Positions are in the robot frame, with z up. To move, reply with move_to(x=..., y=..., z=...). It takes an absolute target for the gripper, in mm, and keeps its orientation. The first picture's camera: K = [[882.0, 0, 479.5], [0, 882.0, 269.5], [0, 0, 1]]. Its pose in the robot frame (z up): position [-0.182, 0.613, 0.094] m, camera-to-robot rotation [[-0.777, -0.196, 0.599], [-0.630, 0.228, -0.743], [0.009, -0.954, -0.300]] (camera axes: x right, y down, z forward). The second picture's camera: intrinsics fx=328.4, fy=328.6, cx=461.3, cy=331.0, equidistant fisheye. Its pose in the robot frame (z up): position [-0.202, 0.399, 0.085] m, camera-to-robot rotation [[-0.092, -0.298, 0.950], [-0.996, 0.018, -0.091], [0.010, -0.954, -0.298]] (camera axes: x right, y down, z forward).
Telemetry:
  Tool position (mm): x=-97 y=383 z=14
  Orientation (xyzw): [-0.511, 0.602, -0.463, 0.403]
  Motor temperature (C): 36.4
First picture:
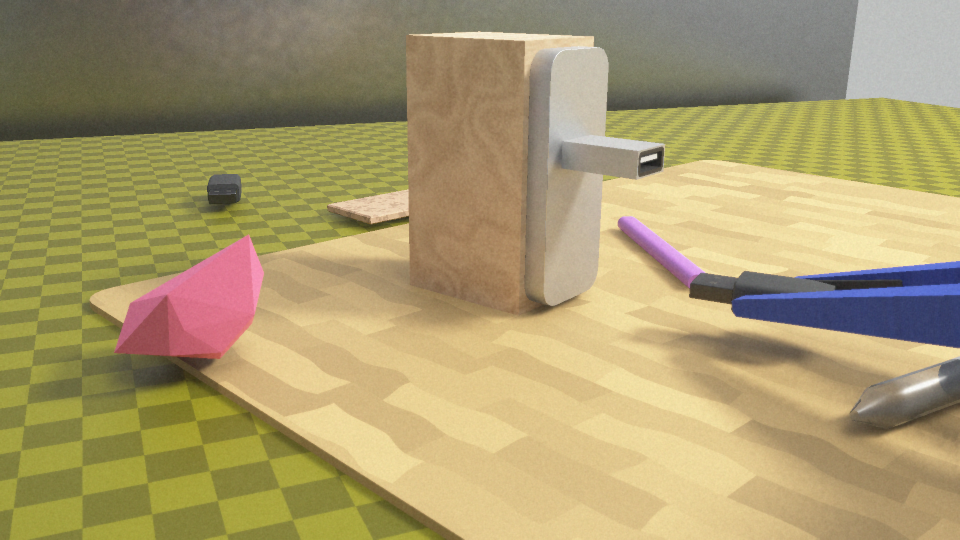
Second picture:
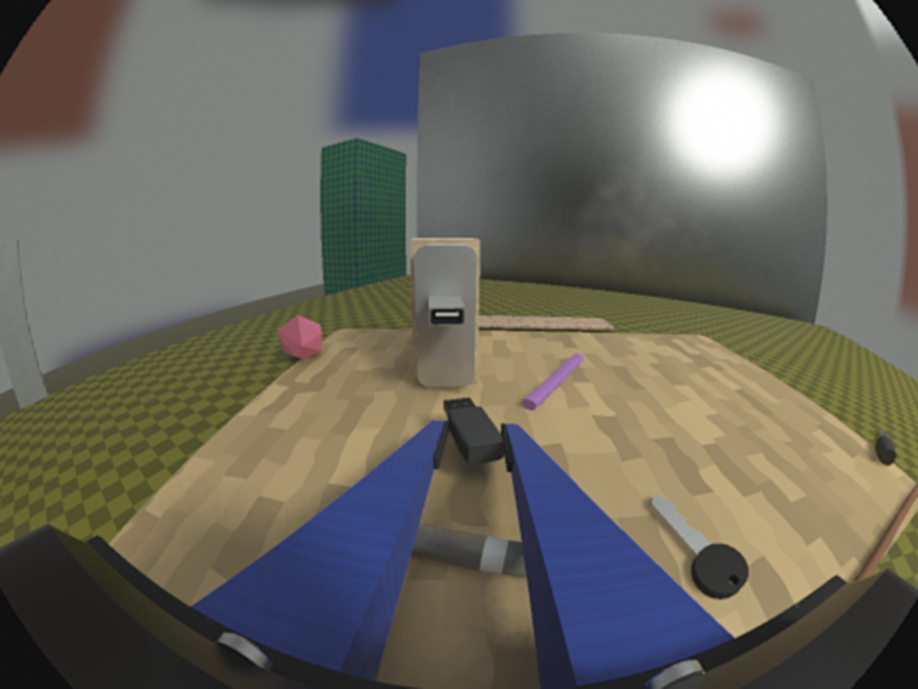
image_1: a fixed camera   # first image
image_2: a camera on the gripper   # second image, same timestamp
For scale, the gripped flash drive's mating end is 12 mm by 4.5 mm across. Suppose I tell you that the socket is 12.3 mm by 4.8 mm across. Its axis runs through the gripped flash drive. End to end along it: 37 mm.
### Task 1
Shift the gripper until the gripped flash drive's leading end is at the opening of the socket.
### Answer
move_to(x=-82, y=386, z=48)
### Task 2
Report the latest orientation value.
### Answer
[-0.511, 0.602, -0.463, 0.403]
